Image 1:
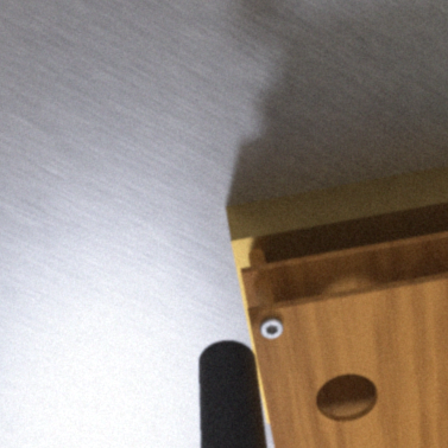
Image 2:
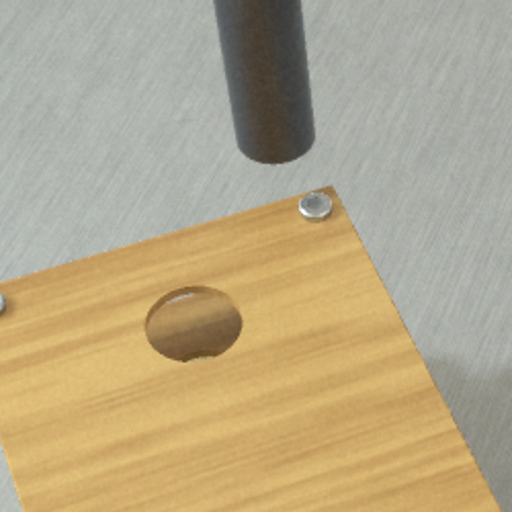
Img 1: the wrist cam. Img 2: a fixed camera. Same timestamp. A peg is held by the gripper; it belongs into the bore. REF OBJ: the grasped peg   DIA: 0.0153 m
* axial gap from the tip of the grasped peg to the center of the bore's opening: 8.6 mm
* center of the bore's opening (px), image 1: (346, 398)
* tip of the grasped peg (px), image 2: (275, 136)
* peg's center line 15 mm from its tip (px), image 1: (230, 404)
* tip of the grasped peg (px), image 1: (227, 362)

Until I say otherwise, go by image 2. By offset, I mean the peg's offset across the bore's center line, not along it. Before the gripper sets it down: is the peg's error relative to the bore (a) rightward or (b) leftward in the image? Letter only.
a

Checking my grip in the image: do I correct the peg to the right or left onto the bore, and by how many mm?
Left, 20.0 mm
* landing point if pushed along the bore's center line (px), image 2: (279, 168)

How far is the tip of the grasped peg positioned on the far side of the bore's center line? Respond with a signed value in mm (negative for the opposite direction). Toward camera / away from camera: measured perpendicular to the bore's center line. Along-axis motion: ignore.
36.3

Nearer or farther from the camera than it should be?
farther
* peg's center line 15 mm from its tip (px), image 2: (267, 75)

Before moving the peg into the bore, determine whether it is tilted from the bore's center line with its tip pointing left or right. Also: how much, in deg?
right, 1.4 degrees
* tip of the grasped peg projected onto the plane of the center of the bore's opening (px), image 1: (224, 341)
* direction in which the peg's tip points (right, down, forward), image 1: [0.01, -0.45, 0.89]
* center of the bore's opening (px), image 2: (193, 323)
